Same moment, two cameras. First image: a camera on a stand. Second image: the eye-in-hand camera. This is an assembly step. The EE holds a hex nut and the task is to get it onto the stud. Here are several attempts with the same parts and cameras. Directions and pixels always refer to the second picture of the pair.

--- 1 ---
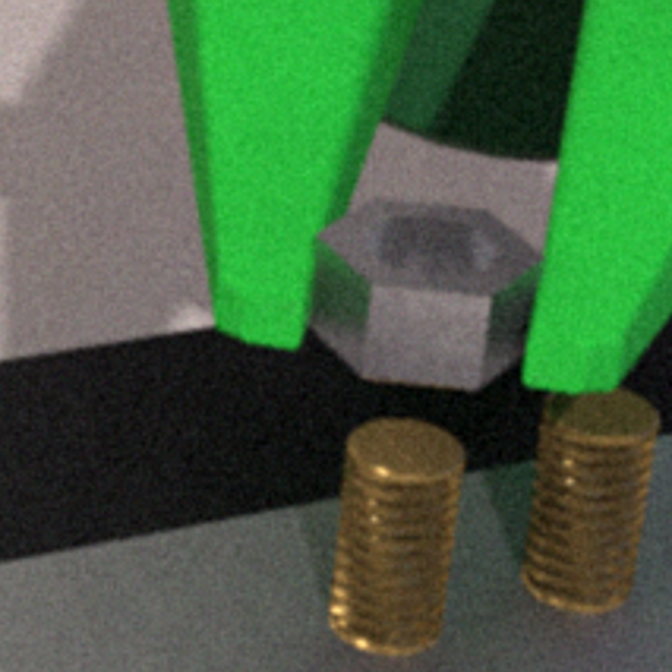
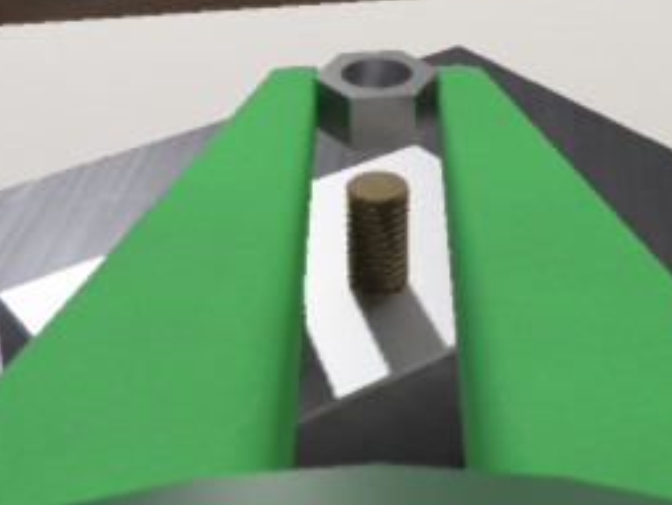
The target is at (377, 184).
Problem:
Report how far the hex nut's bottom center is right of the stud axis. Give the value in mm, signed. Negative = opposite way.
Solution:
0.0
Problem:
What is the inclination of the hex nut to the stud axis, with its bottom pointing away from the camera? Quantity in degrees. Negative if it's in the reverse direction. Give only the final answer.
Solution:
0.0

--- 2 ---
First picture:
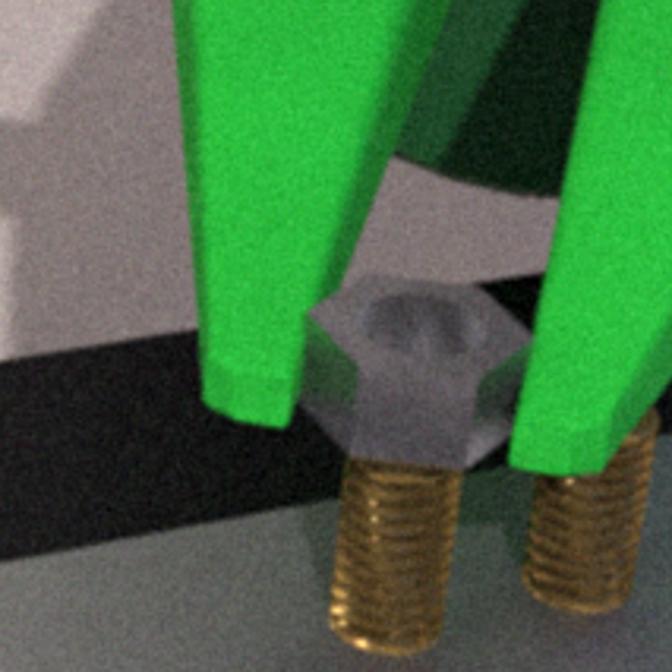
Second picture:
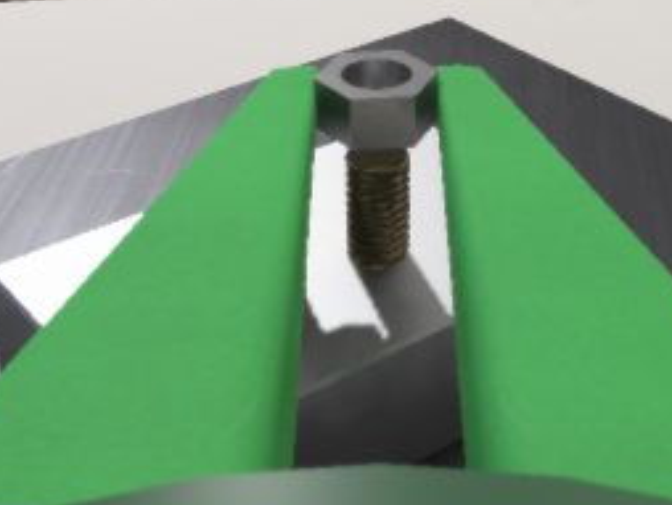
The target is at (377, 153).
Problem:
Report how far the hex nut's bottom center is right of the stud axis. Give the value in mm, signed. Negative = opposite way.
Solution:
0.0
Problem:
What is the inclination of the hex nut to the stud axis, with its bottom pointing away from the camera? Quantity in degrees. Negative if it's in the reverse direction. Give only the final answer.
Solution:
-0.3

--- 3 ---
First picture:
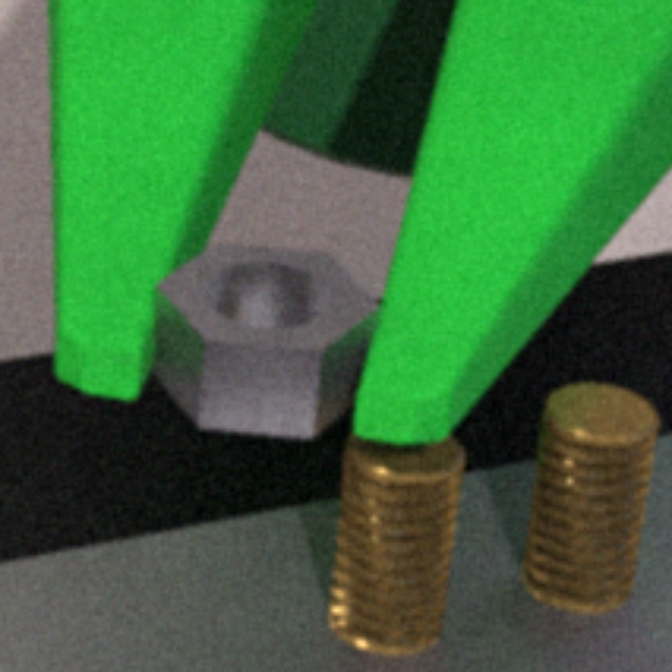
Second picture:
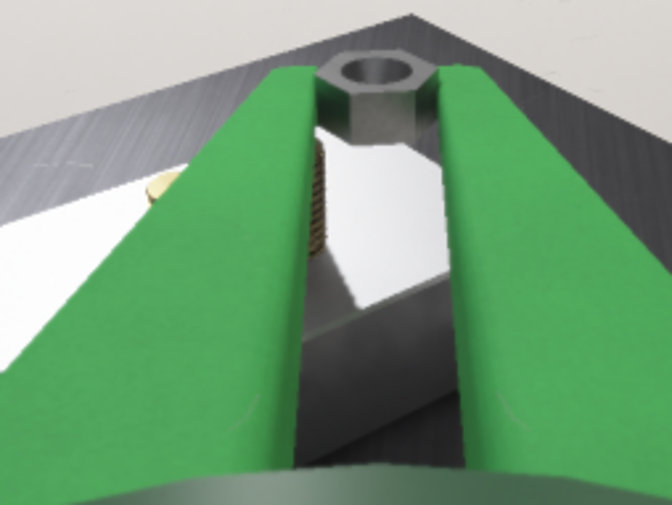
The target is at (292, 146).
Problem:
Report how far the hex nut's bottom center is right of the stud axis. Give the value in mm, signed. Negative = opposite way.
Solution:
+10.1
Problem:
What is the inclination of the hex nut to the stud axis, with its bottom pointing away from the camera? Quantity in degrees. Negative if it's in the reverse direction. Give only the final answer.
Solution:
-3.1

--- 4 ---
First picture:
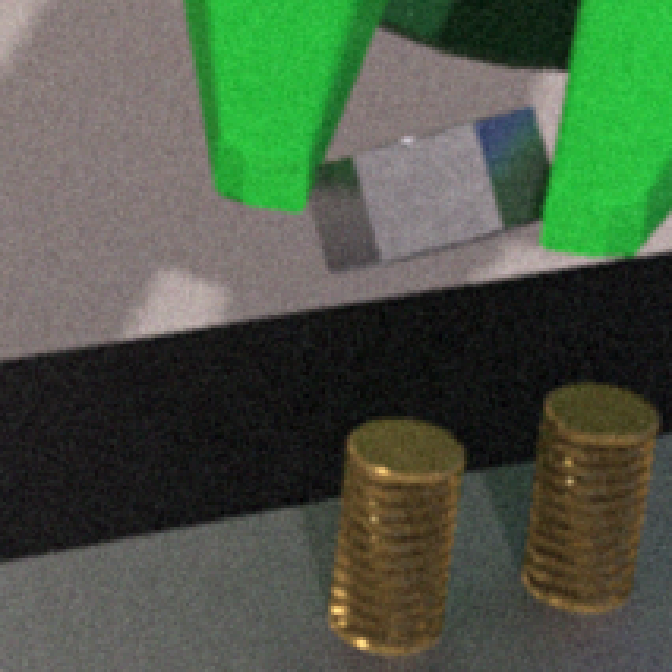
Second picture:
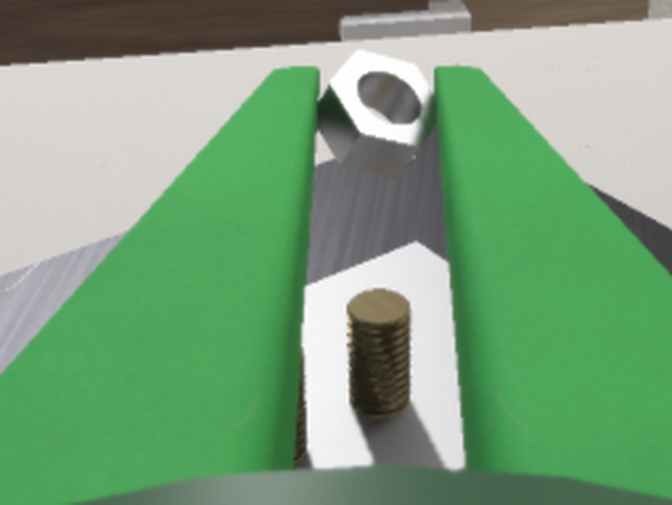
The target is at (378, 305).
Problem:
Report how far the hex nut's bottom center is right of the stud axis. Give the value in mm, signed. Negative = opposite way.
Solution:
-1.4
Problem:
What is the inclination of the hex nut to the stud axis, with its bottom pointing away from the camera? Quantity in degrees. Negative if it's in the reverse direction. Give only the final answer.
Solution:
+21.7
